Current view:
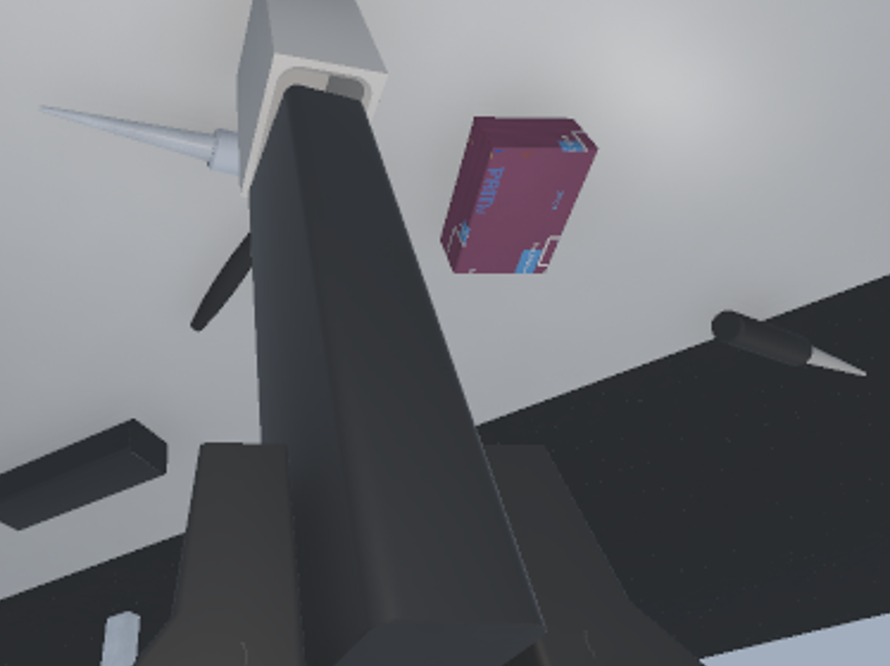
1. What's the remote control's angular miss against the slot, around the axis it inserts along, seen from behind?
4.8 degrees clockwise

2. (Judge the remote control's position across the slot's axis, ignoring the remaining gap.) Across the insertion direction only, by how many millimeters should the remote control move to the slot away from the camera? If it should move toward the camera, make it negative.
+3.5 mm

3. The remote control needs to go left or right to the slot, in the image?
Right

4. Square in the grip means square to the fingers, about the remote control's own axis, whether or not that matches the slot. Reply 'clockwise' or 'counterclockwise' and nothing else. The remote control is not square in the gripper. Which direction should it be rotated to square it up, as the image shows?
counterclockwise

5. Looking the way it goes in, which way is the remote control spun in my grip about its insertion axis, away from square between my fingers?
Clockwise

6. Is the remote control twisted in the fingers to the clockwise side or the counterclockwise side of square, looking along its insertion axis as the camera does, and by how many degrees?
the clockwise side, 10.3 degrees
